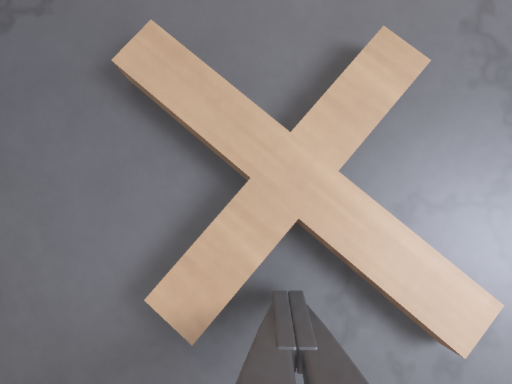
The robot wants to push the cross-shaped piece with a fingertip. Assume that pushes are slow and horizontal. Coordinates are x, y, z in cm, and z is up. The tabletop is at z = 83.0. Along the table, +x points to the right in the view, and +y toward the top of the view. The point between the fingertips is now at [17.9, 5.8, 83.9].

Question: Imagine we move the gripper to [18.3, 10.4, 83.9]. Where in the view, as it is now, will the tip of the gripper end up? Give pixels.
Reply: [296, 177]

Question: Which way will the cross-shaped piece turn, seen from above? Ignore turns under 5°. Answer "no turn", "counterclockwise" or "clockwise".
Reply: no turn
